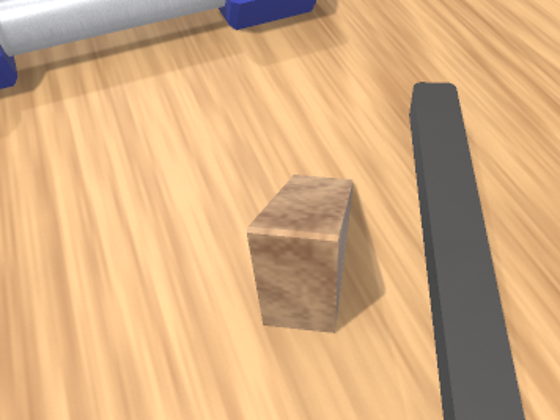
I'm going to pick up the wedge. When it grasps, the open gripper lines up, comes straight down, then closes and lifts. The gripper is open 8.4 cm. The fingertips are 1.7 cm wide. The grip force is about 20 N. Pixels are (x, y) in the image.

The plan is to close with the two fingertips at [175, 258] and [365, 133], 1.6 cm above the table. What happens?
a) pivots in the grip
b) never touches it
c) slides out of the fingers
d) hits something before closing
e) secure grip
c
